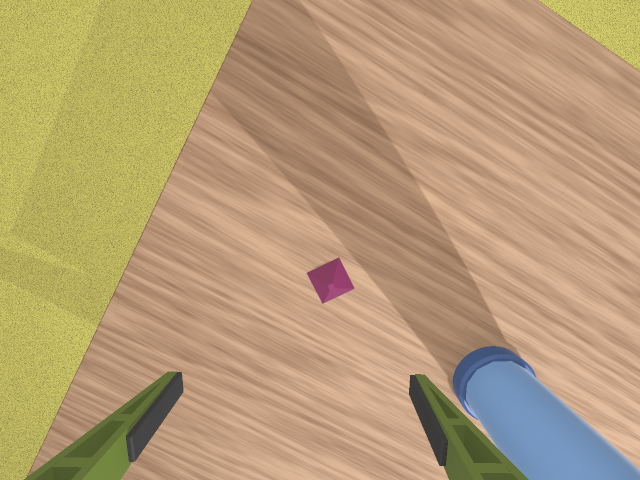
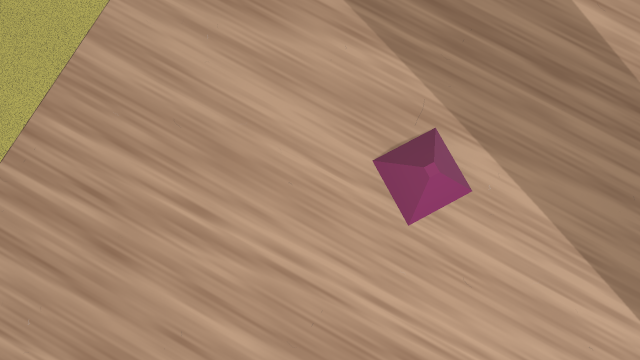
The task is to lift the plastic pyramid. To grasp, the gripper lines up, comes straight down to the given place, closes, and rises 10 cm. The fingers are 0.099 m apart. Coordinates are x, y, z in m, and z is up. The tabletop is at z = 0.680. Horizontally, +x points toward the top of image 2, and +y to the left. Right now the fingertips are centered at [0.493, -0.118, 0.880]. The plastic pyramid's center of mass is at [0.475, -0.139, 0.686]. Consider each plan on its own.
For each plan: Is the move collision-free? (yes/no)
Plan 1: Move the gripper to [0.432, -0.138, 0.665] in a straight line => no
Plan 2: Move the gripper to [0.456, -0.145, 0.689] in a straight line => yes
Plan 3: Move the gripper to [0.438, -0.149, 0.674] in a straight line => no
